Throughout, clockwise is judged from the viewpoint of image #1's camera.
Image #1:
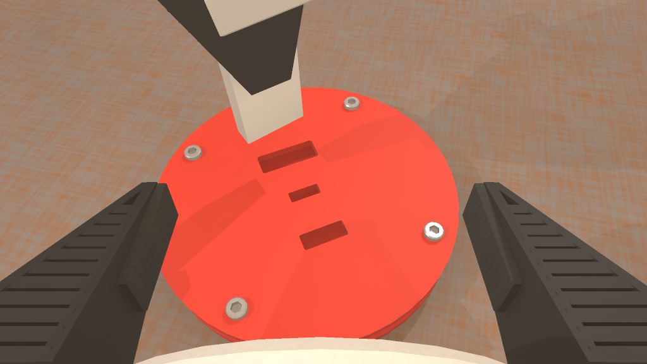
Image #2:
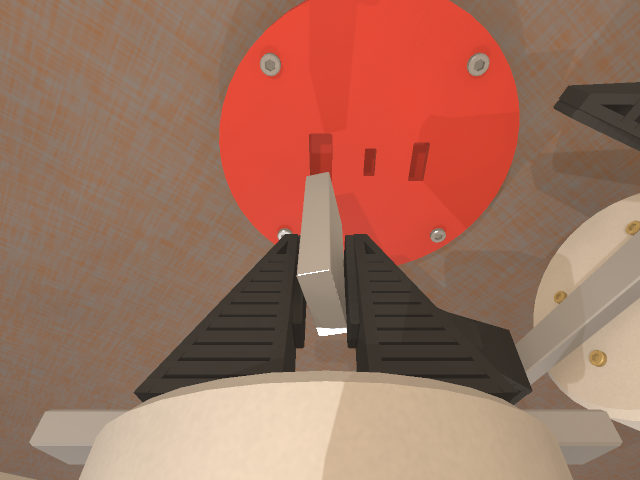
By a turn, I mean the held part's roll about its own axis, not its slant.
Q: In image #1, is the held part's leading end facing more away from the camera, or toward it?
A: away
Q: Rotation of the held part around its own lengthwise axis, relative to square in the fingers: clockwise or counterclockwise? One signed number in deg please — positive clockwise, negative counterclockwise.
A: -13
